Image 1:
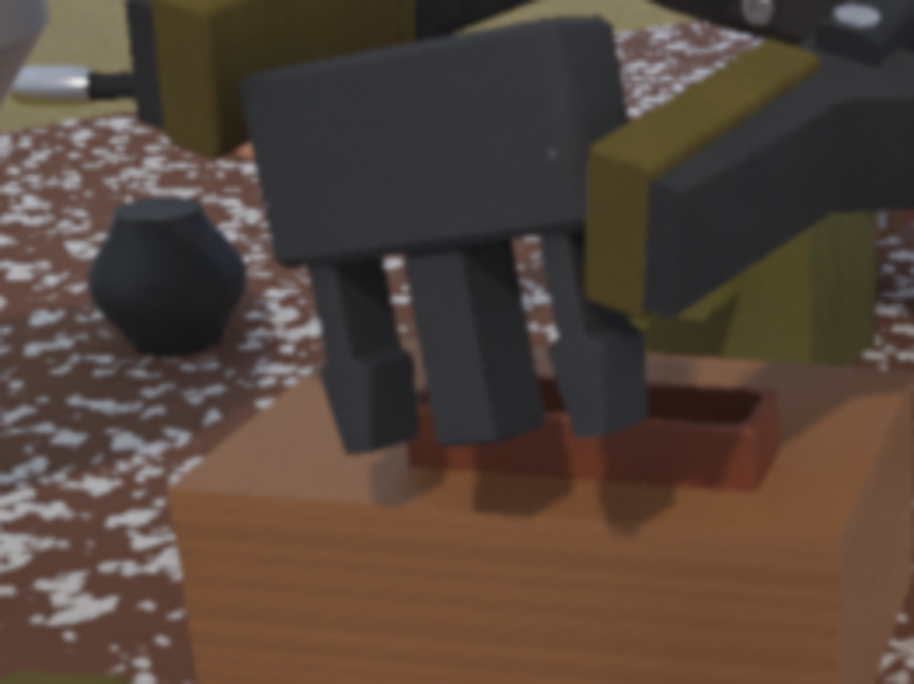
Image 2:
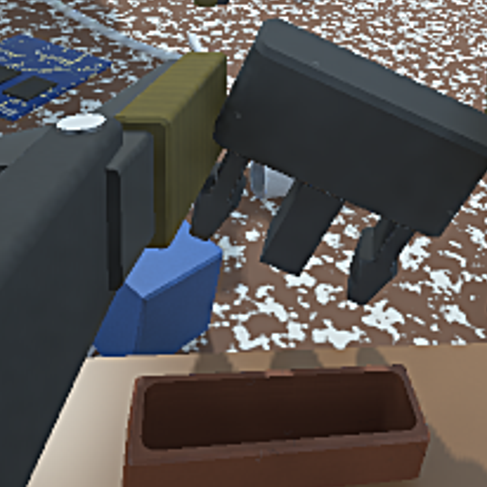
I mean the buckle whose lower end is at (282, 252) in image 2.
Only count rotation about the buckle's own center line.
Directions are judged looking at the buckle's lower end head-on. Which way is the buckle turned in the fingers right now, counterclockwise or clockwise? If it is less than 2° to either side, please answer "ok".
counterclockwise

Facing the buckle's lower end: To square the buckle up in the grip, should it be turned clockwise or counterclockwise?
clockwise

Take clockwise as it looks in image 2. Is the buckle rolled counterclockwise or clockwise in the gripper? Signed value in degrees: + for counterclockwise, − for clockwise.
-4
